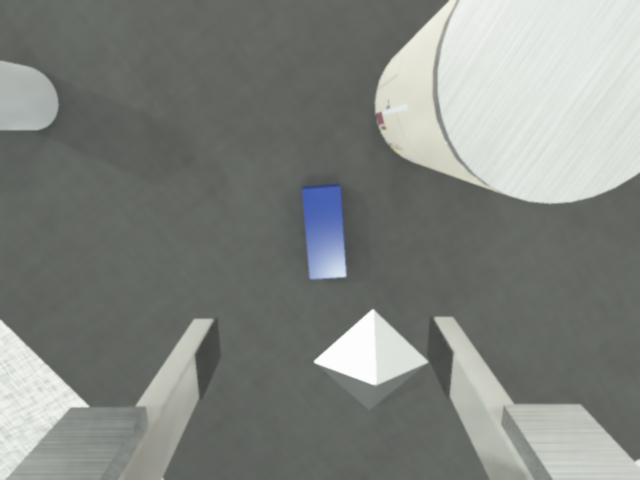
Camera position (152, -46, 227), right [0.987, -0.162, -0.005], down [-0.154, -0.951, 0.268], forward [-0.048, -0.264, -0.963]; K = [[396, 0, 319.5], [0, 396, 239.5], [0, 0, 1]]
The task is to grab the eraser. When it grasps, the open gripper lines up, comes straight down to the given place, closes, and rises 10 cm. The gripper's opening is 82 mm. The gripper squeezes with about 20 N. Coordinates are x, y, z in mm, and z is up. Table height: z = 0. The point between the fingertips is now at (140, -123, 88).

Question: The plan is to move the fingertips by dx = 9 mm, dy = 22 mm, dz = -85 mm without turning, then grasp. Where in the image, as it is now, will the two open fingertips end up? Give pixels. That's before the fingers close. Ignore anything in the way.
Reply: (262, 227) and (402, 226)

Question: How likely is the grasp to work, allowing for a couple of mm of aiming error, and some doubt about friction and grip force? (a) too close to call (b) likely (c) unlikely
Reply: b

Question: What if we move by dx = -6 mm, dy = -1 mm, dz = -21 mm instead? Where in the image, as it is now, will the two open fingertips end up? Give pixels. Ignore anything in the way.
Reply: (217, 318) and (402, 316)

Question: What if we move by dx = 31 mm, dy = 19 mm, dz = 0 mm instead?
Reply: (288, 280) and (507, 278)

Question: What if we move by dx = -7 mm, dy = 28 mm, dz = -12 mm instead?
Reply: (193, 264) and (396, 262)

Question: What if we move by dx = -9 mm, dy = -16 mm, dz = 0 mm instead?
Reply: (206, 374) and (408, 373)

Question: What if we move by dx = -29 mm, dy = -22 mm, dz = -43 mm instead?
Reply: (195, 340) and (354, 339)

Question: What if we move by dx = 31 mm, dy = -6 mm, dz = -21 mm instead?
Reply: (302, 315) and (487, 314)

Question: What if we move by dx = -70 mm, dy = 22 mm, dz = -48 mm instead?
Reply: (97, 270) and (260, 268)
